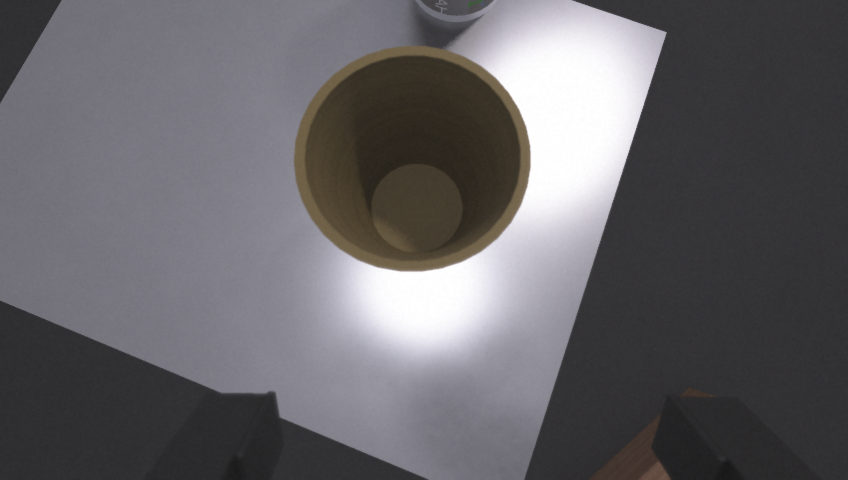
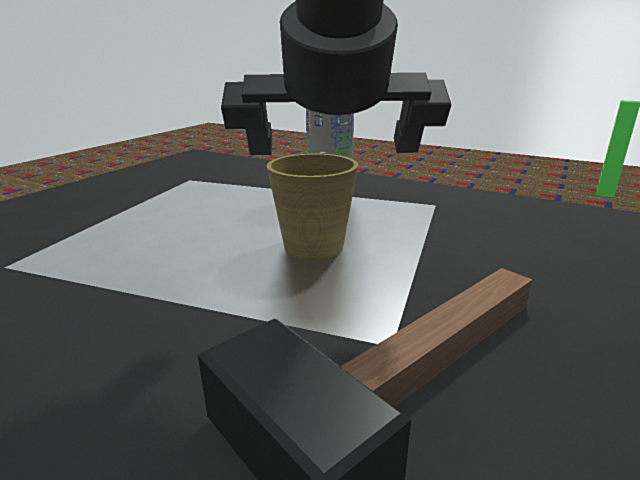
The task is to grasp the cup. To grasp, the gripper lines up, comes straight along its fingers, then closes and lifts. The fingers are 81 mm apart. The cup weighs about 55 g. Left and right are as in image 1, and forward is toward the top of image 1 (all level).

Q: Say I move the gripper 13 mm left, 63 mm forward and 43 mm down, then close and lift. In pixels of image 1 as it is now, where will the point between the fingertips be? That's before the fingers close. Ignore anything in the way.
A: (413, 190)

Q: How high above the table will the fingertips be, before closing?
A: 63 mm

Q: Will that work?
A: Yes

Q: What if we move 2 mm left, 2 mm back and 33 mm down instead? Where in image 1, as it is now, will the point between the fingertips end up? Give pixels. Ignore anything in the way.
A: (450, 391)

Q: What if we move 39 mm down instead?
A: (454, 381)
